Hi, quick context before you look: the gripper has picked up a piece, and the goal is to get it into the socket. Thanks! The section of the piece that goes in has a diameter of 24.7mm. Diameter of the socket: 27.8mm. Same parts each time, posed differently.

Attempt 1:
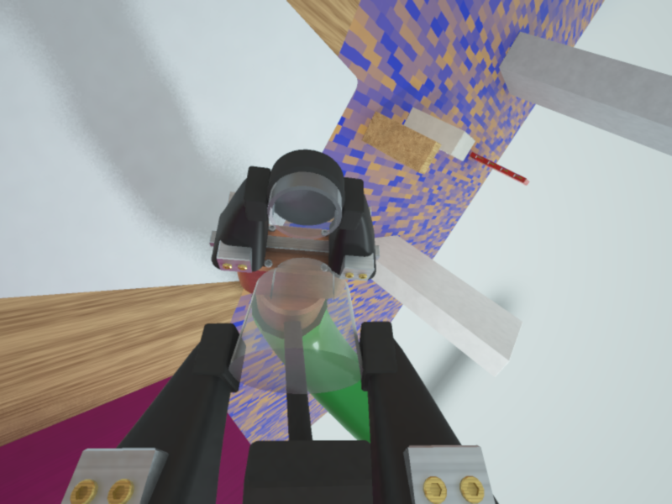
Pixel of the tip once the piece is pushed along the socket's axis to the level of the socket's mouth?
(306, 232)

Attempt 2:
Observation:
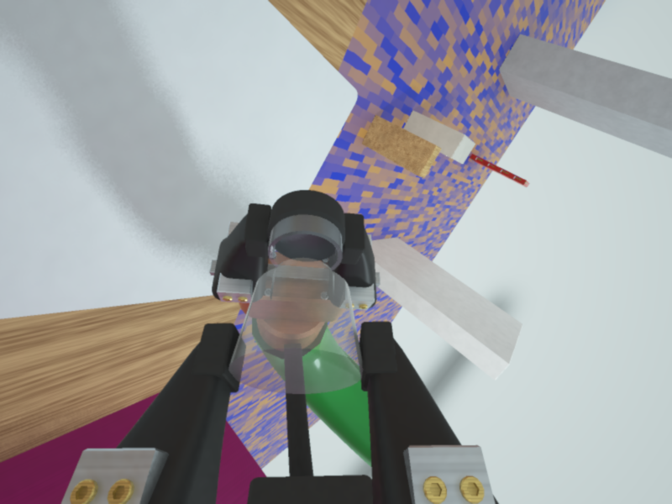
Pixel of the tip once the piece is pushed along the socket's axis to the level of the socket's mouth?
(305, 255)

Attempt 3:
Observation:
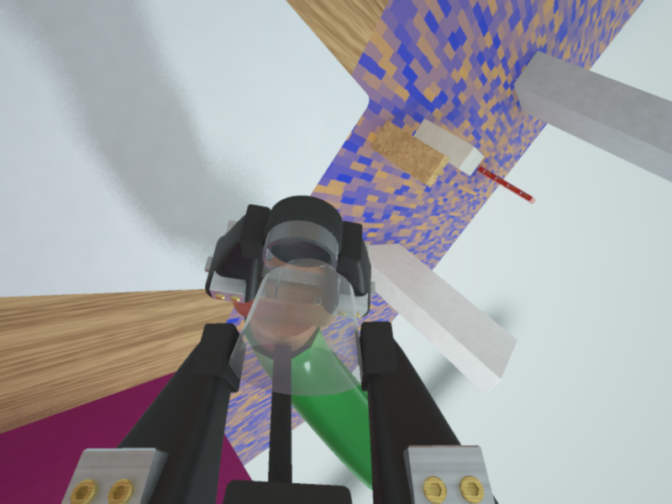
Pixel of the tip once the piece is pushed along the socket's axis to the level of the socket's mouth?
(311, 262)
